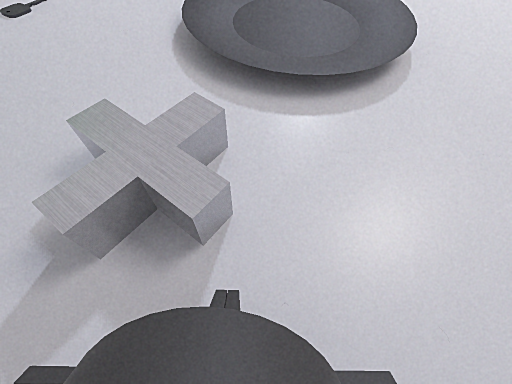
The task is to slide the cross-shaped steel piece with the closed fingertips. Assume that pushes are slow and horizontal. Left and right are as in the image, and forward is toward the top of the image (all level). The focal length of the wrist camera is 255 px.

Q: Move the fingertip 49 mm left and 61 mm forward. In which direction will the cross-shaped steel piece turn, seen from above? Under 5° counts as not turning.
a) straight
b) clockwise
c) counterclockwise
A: a

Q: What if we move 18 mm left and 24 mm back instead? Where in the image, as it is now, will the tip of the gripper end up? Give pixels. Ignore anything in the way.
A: [178, 363]
